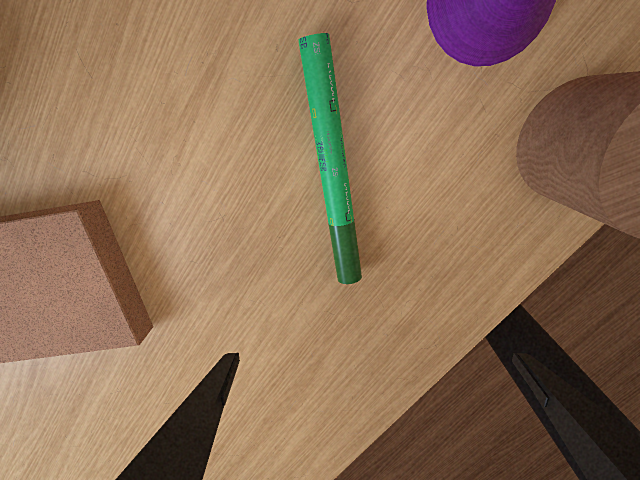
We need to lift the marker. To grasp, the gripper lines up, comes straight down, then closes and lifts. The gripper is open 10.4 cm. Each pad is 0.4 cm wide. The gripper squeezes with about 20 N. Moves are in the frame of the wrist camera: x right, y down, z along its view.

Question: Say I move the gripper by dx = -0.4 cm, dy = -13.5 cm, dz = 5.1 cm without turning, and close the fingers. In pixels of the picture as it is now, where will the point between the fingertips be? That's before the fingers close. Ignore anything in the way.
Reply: (352, 69)

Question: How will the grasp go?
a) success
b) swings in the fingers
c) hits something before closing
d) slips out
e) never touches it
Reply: a
